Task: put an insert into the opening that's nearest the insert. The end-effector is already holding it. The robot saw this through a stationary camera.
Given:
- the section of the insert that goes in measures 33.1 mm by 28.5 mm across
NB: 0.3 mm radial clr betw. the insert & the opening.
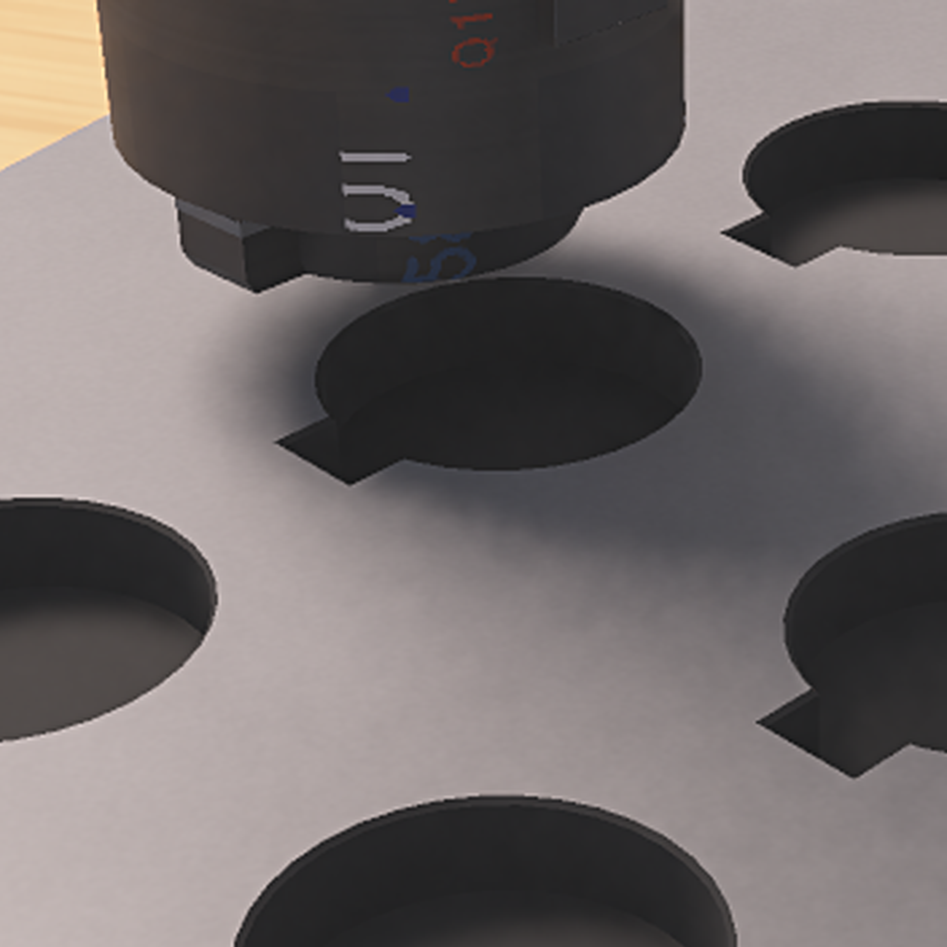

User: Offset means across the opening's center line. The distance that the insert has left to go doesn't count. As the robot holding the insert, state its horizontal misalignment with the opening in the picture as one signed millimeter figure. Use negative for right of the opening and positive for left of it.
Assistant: +7.0 mm

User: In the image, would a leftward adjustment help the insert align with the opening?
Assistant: No

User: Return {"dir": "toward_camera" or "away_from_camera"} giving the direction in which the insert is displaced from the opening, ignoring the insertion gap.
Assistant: {"dir": "away_from_camera"}

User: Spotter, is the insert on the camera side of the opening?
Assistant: No

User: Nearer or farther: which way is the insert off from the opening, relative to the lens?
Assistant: Farther

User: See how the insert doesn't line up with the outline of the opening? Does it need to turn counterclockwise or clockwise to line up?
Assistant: clockwise

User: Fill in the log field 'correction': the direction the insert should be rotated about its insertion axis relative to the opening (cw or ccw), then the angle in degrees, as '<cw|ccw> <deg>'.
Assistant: cw 2

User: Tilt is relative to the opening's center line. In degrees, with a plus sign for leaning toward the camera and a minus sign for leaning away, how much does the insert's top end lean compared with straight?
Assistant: -3°

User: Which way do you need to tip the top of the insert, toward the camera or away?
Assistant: toward

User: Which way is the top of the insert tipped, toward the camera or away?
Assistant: away
